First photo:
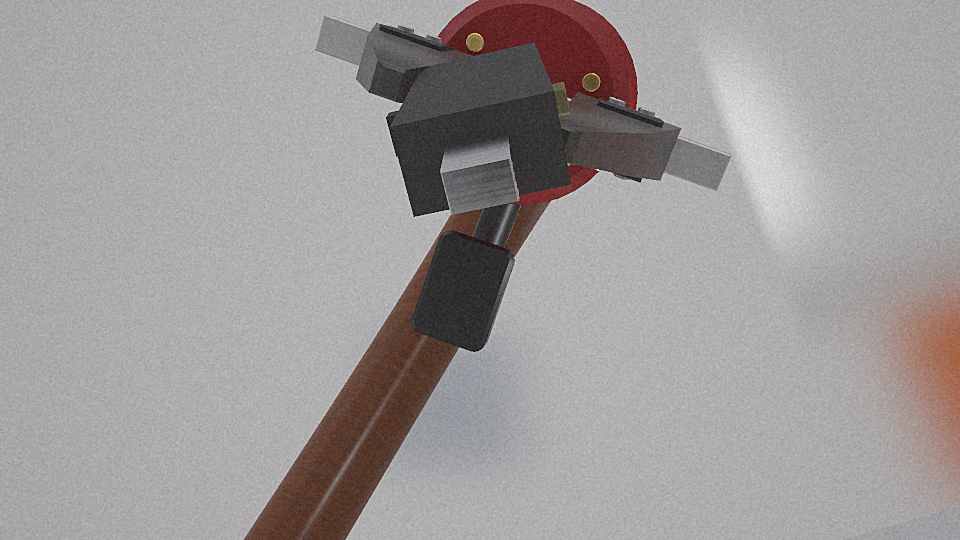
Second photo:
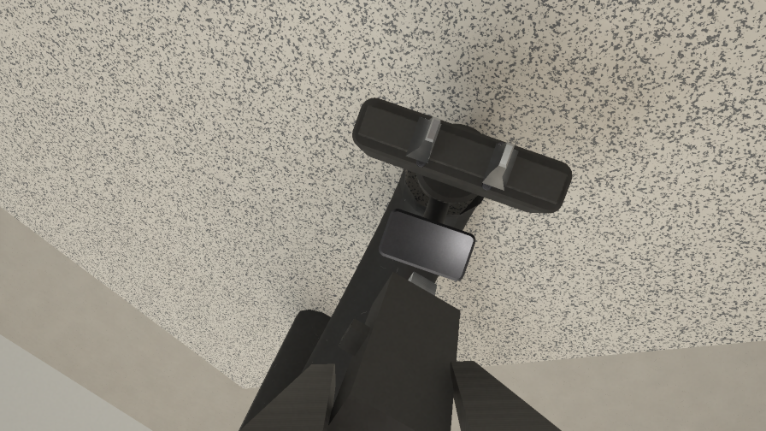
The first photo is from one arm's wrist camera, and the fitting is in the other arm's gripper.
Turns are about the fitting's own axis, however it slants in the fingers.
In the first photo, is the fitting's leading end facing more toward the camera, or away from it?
Toward
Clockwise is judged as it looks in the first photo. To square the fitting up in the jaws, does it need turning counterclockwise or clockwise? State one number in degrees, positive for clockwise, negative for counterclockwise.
+29
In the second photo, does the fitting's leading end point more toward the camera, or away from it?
Away
